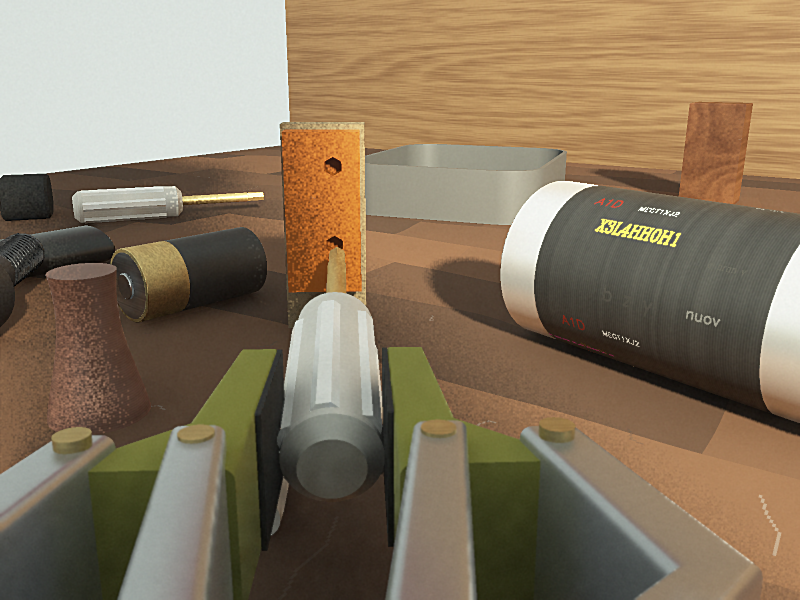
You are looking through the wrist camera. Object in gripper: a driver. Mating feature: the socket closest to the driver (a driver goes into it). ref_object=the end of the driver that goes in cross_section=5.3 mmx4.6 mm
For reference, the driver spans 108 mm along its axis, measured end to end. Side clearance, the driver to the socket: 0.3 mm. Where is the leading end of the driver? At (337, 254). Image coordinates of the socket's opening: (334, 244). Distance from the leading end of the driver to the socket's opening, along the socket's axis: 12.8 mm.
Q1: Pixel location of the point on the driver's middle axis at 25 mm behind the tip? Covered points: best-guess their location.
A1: (336, 285)
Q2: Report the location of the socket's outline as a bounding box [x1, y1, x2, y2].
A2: [326, 236, 342, 253]
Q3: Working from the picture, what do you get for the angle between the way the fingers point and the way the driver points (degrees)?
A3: 9
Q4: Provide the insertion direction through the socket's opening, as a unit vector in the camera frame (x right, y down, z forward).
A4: [-0.05, -0.30, 0.95]
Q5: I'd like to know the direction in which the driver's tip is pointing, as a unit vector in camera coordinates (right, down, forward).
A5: [-0.07, -0.38, 0.92]
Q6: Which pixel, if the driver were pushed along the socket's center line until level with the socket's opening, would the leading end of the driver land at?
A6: (338, 245)
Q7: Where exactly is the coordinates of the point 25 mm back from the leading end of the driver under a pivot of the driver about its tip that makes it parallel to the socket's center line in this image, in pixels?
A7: (334, 277)
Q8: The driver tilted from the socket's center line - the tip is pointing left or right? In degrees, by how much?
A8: 1 degree left
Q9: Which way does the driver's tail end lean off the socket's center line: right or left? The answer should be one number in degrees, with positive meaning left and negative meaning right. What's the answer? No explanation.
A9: -1
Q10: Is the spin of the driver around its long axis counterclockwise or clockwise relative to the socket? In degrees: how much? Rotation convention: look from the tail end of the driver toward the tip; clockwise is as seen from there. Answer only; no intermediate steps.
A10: 0 degrees
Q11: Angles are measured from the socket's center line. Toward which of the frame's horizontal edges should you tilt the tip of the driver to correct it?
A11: Toward the bottom edge
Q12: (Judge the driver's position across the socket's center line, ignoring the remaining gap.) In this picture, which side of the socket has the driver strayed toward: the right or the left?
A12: It has strayed toward the right.
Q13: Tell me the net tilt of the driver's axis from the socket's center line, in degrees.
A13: 5
